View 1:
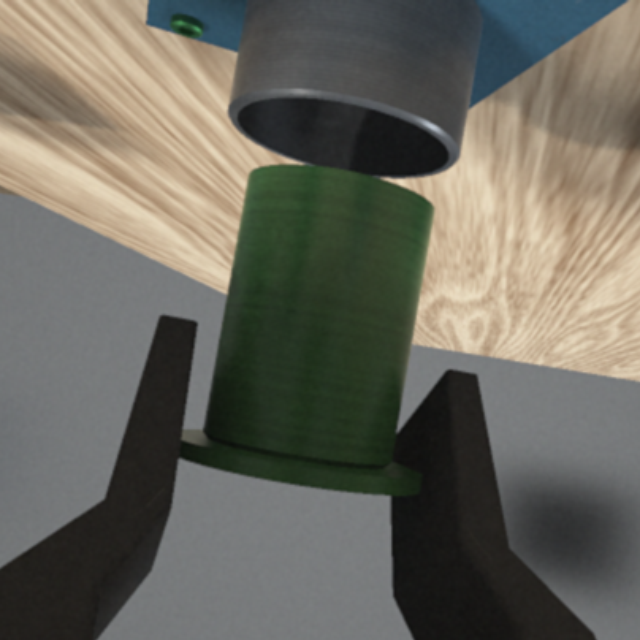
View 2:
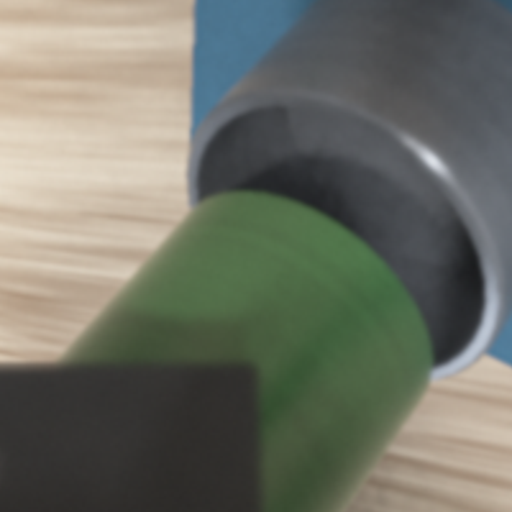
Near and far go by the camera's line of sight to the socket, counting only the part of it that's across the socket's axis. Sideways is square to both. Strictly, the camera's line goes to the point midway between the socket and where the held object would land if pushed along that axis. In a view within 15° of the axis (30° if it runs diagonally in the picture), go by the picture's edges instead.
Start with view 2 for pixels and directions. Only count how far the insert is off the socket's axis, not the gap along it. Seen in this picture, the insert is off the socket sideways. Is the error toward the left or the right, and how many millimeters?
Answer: Toward the right, 1 mm
